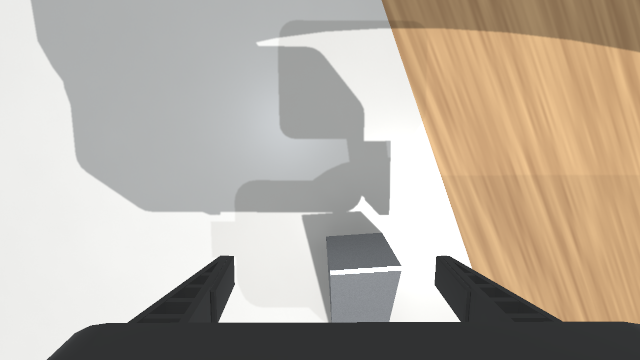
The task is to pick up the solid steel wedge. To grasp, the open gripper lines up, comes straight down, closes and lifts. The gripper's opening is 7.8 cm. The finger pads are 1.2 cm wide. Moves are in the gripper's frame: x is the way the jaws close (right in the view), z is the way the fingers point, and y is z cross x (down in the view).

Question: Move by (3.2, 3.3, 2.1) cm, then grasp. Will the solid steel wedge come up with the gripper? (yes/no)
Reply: no

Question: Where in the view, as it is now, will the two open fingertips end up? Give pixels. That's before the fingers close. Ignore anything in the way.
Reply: (316, 320) and (485, 320)

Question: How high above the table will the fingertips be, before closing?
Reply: 3.2 cm
